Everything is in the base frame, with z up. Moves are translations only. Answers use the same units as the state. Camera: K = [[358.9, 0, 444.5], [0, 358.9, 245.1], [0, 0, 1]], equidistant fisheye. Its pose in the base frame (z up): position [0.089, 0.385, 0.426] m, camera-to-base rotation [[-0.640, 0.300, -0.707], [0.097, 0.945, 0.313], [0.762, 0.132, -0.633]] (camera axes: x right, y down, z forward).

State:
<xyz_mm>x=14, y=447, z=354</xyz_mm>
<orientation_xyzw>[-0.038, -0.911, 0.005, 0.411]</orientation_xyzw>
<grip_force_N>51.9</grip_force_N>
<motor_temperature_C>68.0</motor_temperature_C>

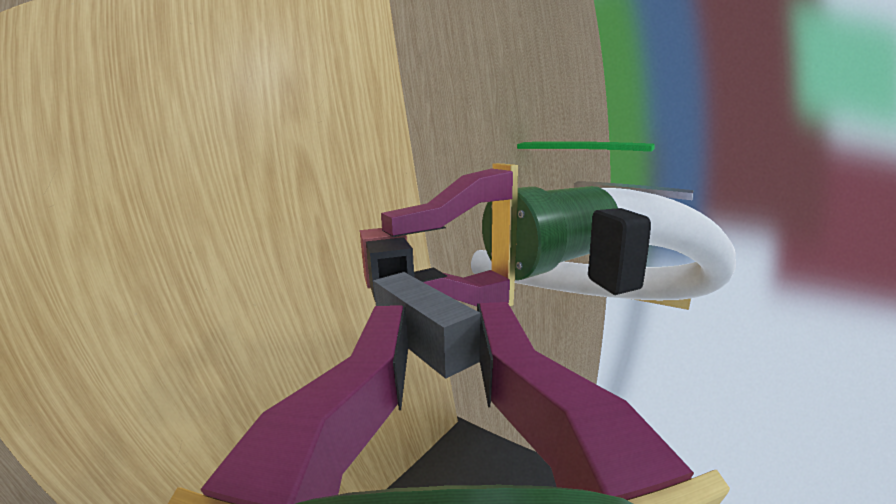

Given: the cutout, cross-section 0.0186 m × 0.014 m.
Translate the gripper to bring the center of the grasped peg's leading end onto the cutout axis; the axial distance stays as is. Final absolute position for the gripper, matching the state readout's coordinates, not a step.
x=9, y=451, z=357
